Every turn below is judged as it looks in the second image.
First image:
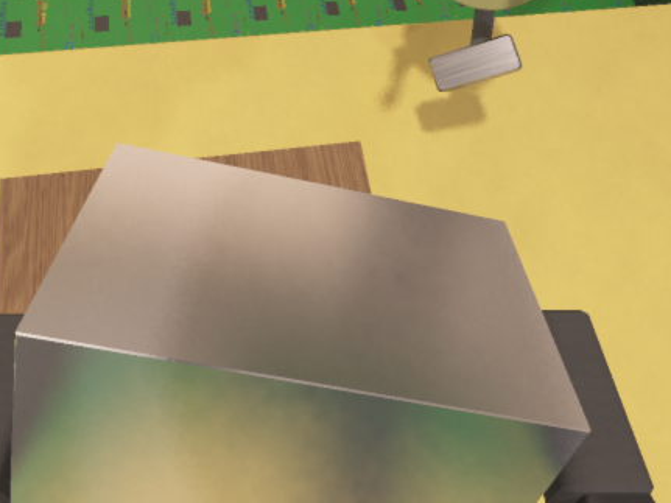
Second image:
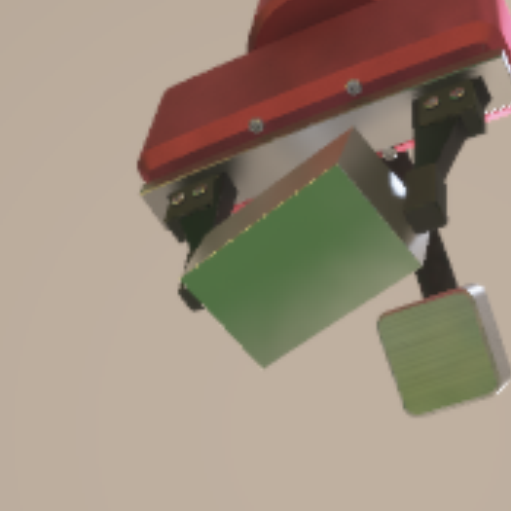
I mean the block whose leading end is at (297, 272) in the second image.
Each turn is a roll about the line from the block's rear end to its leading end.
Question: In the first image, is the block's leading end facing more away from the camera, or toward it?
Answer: away
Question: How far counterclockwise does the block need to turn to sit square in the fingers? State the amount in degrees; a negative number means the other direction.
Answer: -15.0
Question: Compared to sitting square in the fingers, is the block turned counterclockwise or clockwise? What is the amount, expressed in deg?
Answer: counterclockwise, 15.0°
